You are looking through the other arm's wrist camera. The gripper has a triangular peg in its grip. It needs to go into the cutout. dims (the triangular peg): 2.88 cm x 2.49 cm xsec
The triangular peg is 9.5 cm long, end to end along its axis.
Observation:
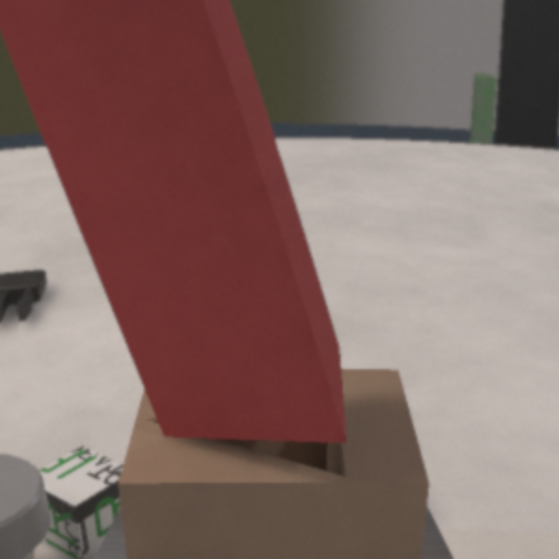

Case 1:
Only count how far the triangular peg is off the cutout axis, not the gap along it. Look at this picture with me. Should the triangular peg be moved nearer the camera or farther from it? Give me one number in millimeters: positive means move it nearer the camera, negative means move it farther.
-6 mm
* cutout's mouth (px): [273, 418]
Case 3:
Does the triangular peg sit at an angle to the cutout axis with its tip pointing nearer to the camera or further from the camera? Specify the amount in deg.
nearer, 1.1 degrees
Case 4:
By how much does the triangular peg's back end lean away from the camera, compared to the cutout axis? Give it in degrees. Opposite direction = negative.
1.1
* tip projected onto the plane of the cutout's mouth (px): [281, 439]
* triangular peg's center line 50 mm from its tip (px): [153, 36]
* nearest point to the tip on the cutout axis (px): [273, 386]
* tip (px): [281, 405]
